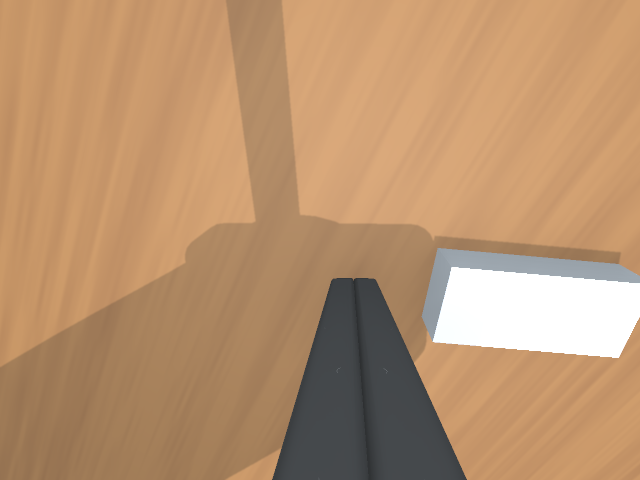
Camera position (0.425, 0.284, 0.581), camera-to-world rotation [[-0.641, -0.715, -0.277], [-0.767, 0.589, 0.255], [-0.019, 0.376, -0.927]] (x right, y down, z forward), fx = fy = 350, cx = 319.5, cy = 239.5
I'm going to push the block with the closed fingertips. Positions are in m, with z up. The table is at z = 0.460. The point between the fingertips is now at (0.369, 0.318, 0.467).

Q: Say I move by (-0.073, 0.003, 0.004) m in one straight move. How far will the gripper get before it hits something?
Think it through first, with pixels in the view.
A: Path of the gripper's tip: (352, 285) to (455, 411)
Height above the table: 0.007 m to 0.011 m
Nothing is in the way.
Answer: All the way

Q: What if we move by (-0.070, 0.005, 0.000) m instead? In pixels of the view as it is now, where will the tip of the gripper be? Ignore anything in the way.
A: (443, 403)

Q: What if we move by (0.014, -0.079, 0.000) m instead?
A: (531, 107)

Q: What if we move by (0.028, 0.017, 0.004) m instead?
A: (267, 264)
